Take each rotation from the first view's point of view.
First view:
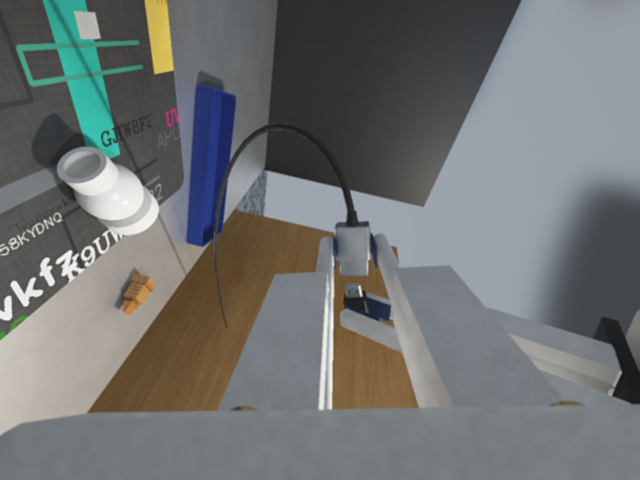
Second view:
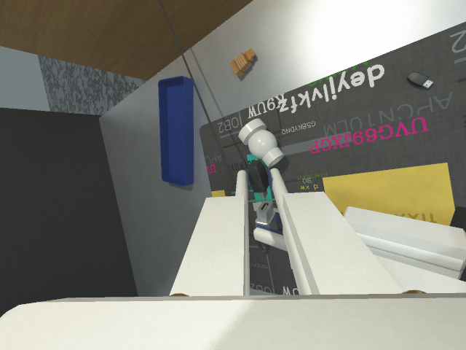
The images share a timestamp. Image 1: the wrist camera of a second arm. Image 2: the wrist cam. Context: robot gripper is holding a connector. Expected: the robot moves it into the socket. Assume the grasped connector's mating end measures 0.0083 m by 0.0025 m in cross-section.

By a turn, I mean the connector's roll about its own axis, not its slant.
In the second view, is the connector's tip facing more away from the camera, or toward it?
away
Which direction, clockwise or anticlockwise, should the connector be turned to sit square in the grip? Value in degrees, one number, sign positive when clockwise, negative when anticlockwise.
24
